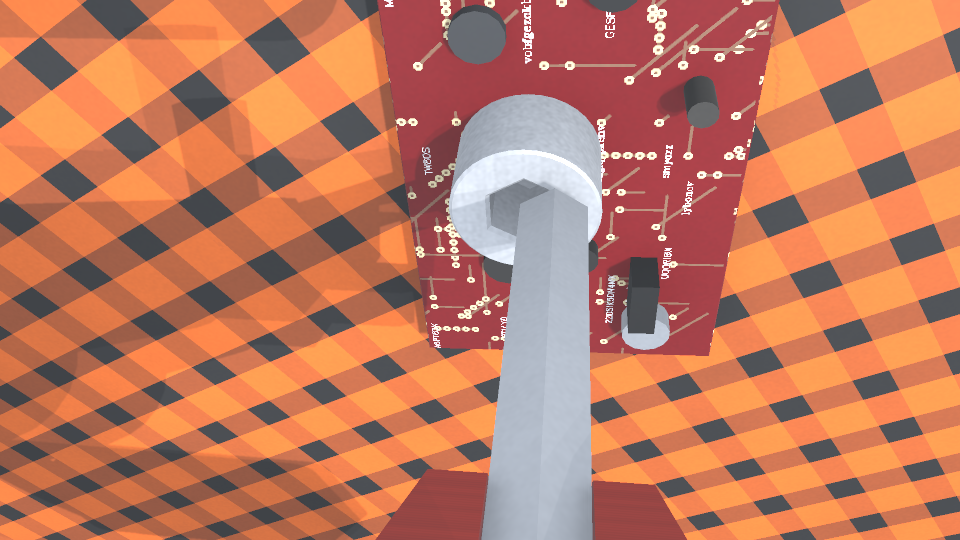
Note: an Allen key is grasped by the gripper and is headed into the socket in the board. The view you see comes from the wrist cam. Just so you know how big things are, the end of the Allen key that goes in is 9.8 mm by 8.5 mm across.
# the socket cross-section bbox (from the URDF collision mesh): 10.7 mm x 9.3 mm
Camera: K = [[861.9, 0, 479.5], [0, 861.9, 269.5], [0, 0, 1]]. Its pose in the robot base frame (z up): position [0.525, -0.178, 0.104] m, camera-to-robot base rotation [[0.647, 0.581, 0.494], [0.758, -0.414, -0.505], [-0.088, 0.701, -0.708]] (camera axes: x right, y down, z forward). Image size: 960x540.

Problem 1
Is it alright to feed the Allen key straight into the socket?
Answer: No. Swing the Allen key's tail end 10 degrees away from the camera, pivoting on its tip. Roll it 2 degrees counterclockwise, as seen from its tail end. Move the Allen key 3.7 mm left and 1.7 mm away from the camera. Then slide it straight in.
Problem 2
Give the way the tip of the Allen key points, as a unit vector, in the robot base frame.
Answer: [0.14, -0.11, -0.98]
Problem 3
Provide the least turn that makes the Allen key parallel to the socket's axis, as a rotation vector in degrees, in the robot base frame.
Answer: [6, 8, 0]
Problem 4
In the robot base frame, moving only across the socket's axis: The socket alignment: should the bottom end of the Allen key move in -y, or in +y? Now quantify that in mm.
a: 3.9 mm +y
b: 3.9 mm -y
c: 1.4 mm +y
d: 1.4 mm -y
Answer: b
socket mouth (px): (524, 213)
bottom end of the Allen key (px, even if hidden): (553, 219)
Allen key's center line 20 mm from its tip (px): (548, 313)
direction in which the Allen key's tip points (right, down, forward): [0.10, -0.56, 0.82]
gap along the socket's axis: 2.8 mm
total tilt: 10 degrees
